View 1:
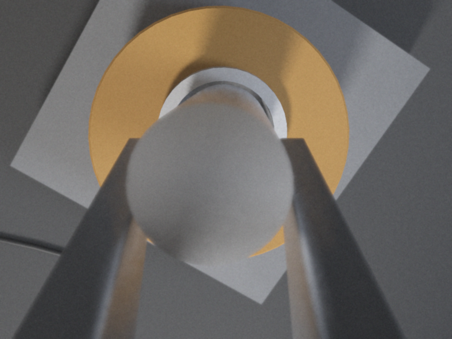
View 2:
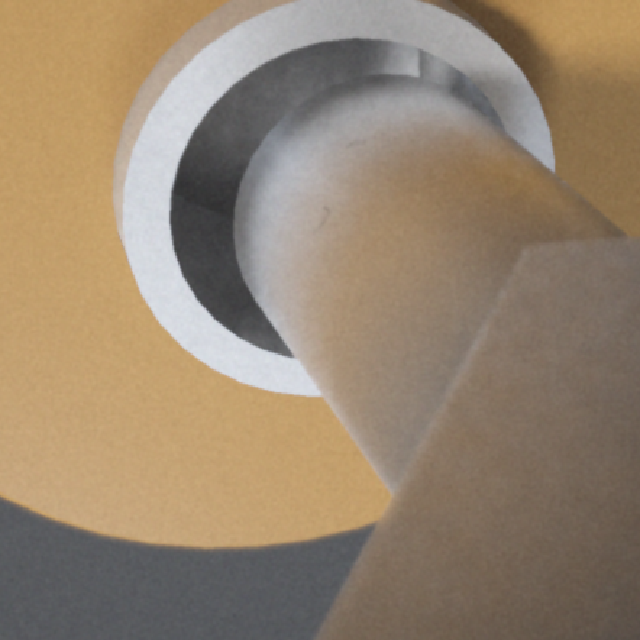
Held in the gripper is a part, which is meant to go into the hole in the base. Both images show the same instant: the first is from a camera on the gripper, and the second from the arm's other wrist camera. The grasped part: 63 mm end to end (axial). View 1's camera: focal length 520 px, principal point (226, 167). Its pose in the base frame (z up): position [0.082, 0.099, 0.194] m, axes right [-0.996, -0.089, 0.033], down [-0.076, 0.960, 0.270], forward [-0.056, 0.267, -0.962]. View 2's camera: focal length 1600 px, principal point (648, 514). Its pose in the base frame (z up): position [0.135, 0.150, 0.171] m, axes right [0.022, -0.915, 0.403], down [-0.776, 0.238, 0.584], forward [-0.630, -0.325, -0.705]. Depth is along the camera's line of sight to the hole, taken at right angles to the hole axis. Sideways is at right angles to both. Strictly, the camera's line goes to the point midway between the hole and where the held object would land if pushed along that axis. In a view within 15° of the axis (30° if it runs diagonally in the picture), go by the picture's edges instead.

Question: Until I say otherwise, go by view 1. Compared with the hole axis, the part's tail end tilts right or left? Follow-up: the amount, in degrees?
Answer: 3° left
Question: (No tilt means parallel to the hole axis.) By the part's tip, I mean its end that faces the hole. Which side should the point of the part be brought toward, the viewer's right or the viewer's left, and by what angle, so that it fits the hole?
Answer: The viewer's left, 3°
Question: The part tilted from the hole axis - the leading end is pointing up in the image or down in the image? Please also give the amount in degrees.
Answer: 5° down
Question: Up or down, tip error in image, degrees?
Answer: Down 5°
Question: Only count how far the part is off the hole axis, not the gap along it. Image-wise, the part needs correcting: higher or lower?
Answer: Lower
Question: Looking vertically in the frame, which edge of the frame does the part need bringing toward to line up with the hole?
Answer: The bottom edge
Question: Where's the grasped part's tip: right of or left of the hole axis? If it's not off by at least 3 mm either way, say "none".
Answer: none
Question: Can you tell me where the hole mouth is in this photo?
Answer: (222, 133)
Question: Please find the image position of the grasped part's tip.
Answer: (223, 128)
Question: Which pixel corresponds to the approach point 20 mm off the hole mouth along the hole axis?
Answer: (224, 152)
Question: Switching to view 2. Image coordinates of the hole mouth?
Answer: (350, 209)
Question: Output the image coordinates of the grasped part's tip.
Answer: (379, 218)
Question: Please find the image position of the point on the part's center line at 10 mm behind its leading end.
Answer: (429, 273)
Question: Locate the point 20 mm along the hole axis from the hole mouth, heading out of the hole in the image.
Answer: (431, 344)
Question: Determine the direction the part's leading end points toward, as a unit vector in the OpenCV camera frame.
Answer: [-0.47, -0.52, 0.72]
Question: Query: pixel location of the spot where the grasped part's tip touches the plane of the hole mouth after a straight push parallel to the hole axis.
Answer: (371, 206)
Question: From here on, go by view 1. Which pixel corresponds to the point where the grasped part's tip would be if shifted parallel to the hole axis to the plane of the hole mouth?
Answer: (223, 127)
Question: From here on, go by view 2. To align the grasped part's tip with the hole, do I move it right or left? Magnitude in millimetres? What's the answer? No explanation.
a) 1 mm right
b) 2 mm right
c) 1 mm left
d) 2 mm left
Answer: d
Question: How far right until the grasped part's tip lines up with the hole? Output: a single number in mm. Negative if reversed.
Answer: -2
